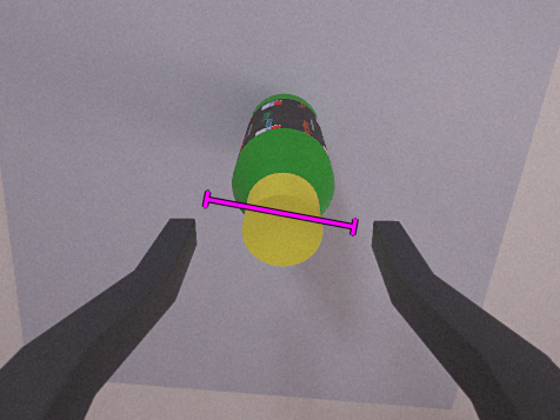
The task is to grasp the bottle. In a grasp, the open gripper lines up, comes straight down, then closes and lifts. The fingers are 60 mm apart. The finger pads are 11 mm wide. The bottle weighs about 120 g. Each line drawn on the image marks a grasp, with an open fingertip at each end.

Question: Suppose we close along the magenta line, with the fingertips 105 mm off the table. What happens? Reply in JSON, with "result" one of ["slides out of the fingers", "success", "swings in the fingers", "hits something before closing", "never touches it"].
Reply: {"result": "success"}
